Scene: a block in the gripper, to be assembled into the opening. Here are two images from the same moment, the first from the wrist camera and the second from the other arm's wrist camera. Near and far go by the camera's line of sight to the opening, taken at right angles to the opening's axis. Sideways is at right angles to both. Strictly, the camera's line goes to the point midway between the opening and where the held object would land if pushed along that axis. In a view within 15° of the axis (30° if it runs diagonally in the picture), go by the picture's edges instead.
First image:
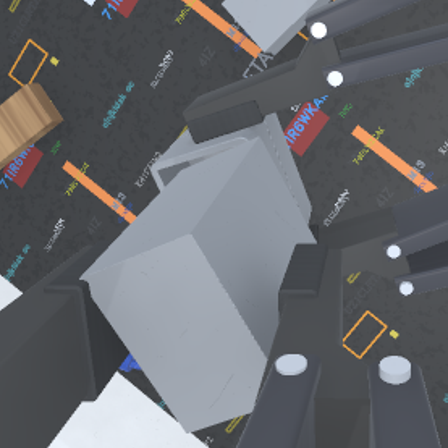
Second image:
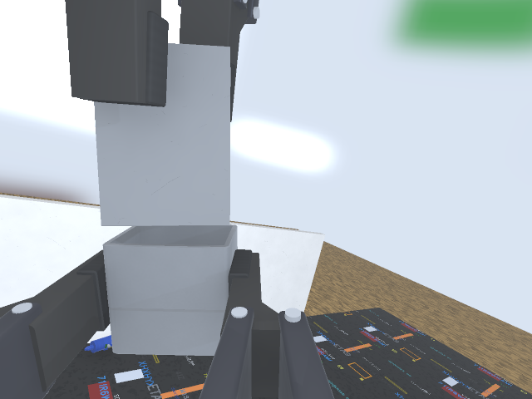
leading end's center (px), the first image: x=254, y=214
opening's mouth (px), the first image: x=226, y=220
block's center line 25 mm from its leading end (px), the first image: x=231, y=258
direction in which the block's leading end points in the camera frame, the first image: [0.06, -0.35, 0.94]
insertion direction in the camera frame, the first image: [0.01, -0.34, 0.94]
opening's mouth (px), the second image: x=177, y=233
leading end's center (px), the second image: x=174, y=218
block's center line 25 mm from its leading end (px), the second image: x=172, y=151
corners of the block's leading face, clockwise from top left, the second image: x=101, y=226, x=127, y=212, x=230, y=212, x=229, y=225
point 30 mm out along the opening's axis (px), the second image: x=174, y=162
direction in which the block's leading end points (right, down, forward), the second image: [-0.02, 0.99, 0.14]
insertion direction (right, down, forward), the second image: [-0.02, 0.98, 0.19]
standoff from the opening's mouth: 10 mm
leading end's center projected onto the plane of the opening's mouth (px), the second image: x=175, y=243
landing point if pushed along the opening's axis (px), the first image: x=260, y=201
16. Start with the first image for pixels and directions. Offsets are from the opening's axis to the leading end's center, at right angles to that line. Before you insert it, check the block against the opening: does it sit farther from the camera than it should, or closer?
Closer
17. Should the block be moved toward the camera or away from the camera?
away from the camera
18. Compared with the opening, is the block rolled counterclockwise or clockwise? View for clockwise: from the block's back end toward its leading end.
counterclockwise
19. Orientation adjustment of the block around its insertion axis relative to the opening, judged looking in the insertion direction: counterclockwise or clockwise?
clockwise
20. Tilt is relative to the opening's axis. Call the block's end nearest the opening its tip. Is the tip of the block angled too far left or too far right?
Too far right
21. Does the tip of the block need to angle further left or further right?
Further left
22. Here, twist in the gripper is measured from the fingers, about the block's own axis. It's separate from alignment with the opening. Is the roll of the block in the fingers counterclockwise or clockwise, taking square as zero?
counterclockwise
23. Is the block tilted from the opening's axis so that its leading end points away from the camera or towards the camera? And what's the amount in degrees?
2 degrees towards
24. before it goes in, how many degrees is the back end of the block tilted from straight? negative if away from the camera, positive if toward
-2°
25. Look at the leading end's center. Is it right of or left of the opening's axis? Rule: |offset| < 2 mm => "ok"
right
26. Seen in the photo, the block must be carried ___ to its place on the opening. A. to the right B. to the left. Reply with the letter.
B
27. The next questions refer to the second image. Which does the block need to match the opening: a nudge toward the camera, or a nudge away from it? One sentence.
It needs a nudge away from the camera.
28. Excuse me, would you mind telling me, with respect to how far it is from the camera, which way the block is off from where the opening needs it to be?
Too near the camera
